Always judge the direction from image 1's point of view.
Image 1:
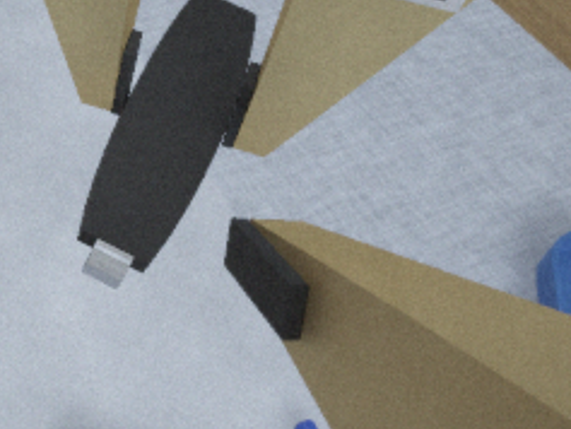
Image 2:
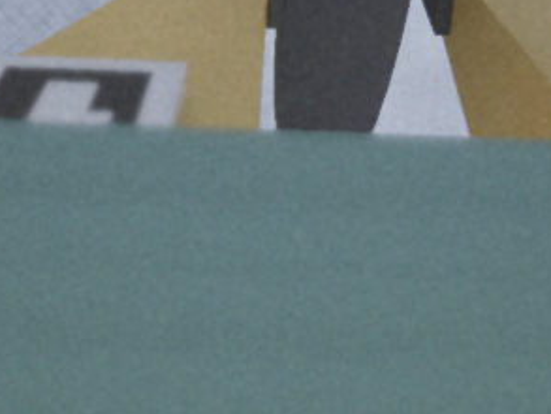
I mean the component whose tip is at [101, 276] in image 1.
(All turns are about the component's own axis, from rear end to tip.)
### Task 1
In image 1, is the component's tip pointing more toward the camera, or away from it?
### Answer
toward
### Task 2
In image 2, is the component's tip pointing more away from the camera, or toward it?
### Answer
away
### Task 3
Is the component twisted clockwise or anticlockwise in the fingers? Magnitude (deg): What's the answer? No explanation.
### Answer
10.0° clockwise
